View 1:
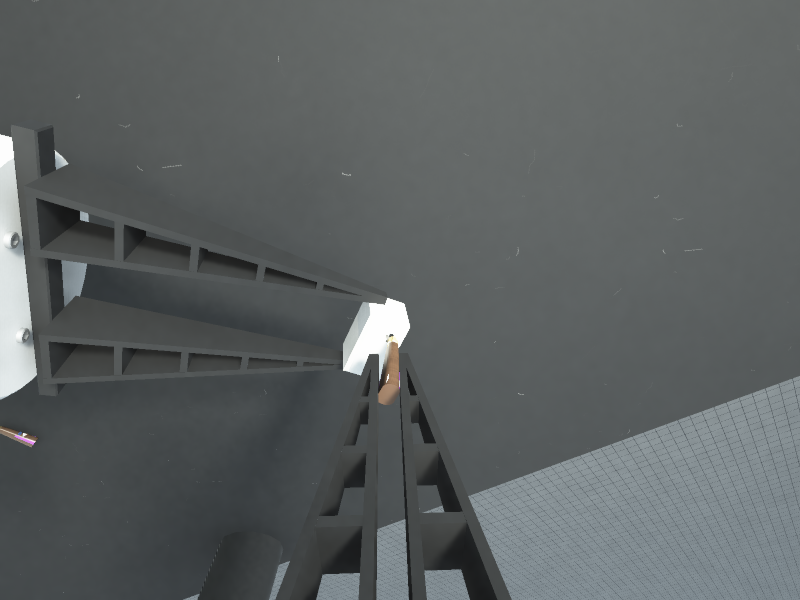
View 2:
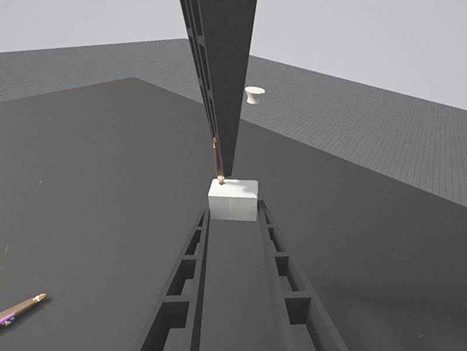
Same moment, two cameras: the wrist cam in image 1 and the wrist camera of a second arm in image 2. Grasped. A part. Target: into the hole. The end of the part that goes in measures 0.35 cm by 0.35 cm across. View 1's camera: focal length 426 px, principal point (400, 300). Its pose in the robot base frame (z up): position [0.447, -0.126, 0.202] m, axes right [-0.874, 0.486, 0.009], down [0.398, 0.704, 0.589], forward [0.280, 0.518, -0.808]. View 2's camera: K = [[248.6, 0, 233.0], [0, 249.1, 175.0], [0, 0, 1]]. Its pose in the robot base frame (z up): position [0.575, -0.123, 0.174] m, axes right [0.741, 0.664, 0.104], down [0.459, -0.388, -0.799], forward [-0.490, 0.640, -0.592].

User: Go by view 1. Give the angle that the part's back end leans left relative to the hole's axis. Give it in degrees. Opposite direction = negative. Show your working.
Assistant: Tip at (393, 337)
20 mm back along its center line: (389, 374)
If it were straight, that would be at (399, 372)
The difference has a component of 9.7 px left
At about 3.02 px/mm, that's 9.7 / 3.02 = 3.2 mm
Its back end leans asin(3.2 / 20) = 9° that way, so its tip points right
Answer: 9

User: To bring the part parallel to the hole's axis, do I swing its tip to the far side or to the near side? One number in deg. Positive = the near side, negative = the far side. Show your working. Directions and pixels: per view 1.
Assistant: Tip at (393, 337)
20 mm back along its center line: (389, 374)
If it were straight, that would be at (399, 372)
The difference has a component of 0.6 px to the far side
At about 2.34 px/mm, that's 0.6 / 2.34 = 0.3 mm
Its back end leans asin(0.3 / 20) = 1° that way, so its tip points to the near side
Answer: -1

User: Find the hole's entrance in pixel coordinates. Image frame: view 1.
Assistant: (390, 338)

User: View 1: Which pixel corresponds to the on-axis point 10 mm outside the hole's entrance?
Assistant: (392, 354)

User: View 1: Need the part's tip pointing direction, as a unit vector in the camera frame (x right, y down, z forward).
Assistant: [0.04, -0.53, 0.85]

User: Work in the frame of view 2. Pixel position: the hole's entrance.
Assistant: (221, 183)

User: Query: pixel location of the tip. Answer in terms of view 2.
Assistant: (220, 182)

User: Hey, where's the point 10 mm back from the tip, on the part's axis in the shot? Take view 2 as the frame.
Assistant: (221, 169)

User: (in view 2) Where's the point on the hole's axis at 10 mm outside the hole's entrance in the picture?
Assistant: (220, 168)

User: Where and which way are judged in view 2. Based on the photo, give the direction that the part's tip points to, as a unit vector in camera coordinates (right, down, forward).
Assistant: [-0.05, 0.76, 0.65]

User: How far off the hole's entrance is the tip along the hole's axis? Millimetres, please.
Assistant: 0.2 mm

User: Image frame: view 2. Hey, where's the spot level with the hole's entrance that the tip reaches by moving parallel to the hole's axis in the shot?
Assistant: (220, 182)

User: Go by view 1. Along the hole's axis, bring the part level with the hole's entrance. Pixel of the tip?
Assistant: (393, 337)

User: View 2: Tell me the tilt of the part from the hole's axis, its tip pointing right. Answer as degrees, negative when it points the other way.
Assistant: -4

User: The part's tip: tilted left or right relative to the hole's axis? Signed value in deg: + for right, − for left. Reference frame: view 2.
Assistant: -4
